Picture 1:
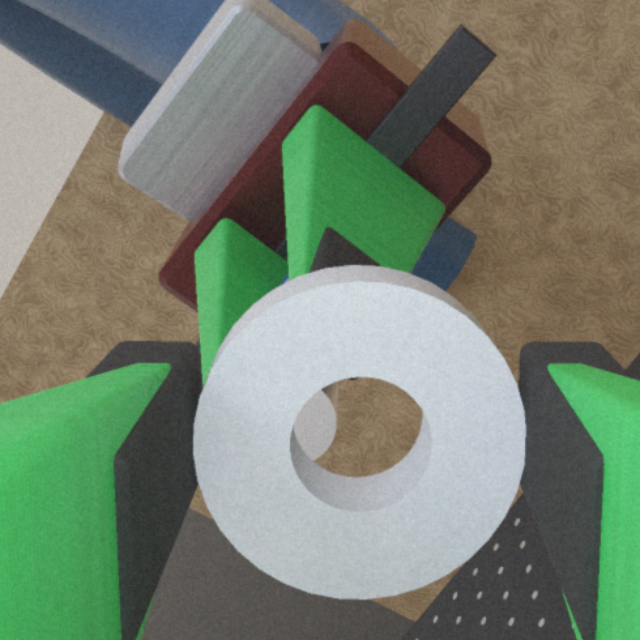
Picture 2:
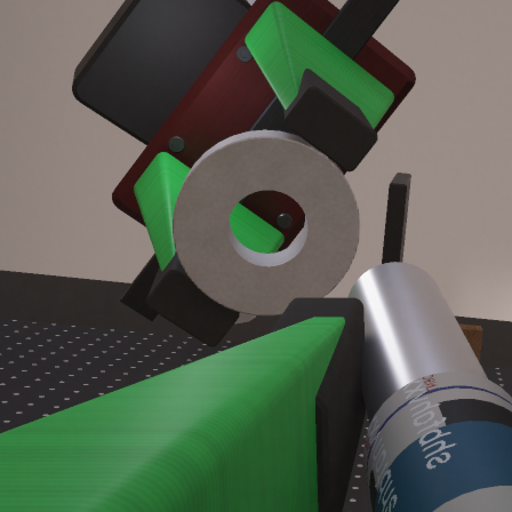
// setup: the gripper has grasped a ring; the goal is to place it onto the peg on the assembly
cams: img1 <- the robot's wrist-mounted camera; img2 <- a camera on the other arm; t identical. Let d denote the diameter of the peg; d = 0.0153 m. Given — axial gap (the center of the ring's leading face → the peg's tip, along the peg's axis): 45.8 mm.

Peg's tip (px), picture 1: (290, 422)
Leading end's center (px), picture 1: (357, 415)
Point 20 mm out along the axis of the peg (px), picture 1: (282, 466)
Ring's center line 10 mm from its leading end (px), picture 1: (360, 443)
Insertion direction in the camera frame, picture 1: [-0.01, -0.19, 0.98]
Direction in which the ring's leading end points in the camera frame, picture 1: [-0.05, -0.19, 0.98]
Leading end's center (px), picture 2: (268, 228)
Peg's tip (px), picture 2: (394, 308)
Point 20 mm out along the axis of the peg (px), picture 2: (380, 270)
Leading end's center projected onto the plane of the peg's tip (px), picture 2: (266, 305)
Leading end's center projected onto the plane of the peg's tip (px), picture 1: (357, 327)

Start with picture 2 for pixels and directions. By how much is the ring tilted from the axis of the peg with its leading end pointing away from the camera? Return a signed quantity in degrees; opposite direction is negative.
-1

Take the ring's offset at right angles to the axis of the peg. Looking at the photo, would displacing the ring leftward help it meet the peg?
No

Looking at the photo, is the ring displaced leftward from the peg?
Yes

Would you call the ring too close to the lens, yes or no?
Yes

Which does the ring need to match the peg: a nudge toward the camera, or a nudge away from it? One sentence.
It needs a nudge away from the camera.

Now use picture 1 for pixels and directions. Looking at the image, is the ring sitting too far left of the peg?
No

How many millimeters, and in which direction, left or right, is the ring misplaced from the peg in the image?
9 mm, right
